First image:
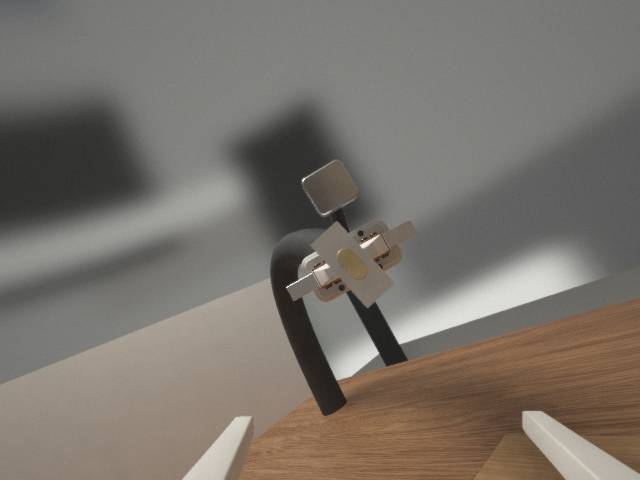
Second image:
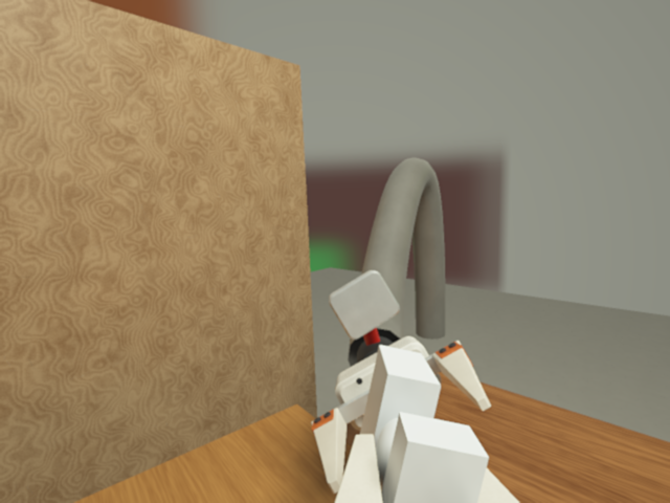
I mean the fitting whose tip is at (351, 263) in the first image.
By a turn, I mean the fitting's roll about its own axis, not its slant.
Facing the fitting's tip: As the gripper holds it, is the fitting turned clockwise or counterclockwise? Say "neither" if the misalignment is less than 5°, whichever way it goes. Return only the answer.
counterclockwise
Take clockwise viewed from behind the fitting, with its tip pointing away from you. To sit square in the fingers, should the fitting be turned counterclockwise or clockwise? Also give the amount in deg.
14° counterclockwise
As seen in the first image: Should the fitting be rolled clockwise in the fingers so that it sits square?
yes
